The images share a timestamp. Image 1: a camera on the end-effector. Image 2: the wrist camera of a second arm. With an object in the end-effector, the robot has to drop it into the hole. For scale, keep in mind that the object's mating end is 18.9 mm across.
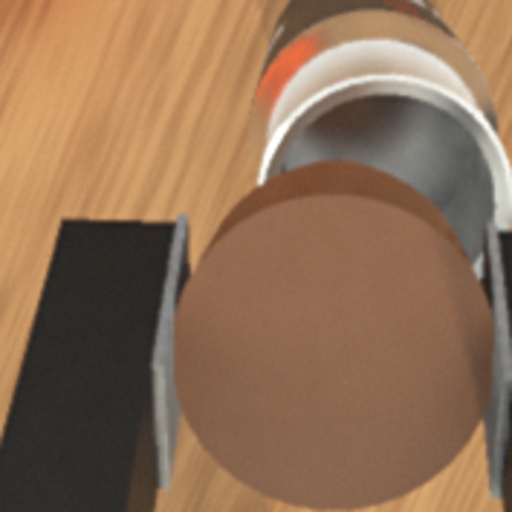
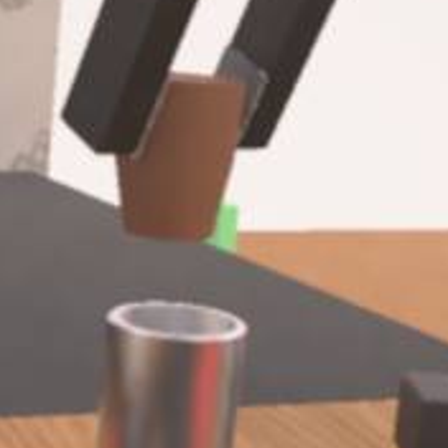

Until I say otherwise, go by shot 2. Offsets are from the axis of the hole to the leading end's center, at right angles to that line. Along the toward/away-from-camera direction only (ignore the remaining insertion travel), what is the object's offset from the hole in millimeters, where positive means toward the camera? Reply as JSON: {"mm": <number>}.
{"mm": 3}
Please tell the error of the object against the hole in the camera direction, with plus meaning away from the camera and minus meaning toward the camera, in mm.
-3 mm
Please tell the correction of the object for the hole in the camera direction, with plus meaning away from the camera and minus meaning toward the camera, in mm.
+3 mm
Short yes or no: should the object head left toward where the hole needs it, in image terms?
No
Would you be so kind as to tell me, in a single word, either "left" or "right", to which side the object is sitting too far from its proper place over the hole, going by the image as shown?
left
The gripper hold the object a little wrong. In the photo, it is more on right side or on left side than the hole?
Left side
